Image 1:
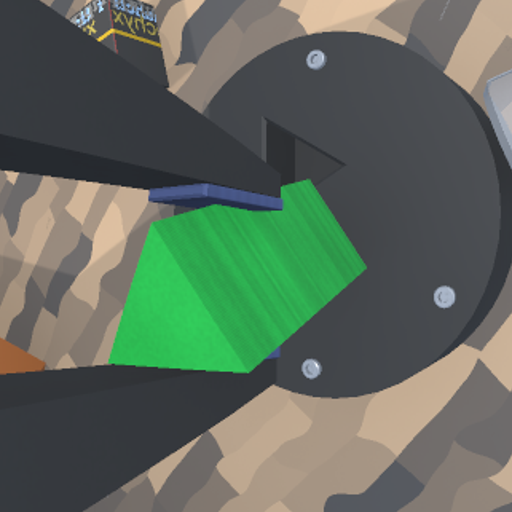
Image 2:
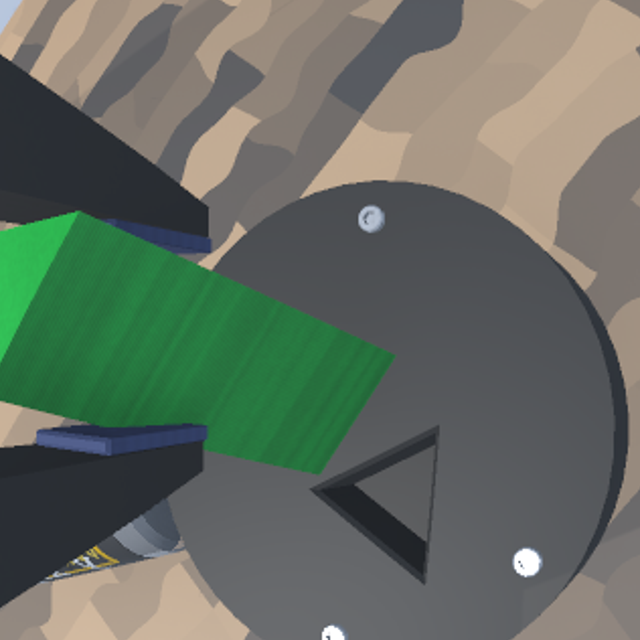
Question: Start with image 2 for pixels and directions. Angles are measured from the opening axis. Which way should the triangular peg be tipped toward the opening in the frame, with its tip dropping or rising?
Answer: rising
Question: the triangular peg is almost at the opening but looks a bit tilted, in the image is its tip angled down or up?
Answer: its tip is angled down.
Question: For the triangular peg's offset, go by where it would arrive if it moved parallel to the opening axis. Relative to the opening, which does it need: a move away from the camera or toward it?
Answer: toward
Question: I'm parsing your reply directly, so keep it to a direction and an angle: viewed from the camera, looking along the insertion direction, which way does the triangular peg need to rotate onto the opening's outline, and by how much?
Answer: counterclockwise 29°
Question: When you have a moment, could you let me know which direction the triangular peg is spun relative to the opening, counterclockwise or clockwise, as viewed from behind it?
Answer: Clockwise
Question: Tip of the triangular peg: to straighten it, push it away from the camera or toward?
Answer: Away
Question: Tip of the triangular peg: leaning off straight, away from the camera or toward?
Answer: Toward
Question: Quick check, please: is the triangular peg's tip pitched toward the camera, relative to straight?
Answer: Yes
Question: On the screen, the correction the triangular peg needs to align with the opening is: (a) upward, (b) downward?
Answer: (b) downward
